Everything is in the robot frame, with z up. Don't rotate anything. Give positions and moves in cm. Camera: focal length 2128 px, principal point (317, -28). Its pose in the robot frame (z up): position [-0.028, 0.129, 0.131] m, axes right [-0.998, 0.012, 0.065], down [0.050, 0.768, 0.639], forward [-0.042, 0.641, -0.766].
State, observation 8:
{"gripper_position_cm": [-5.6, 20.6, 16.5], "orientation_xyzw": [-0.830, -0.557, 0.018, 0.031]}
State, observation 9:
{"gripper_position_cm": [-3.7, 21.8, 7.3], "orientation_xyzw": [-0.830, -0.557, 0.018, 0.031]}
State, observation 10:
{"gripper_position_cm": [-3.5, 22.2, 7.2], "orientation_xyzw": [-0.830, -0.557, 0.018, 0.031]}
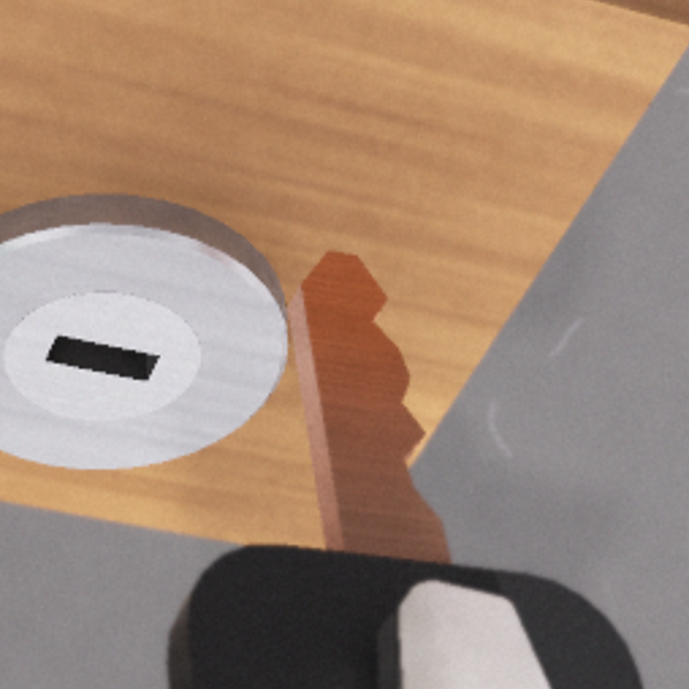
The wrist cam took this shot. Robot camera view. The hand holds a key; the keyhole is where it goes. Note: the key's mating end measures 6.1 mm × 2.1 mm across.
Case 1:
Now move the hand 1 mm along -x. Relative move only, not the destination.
[-0.1, 0.0, 0.0]
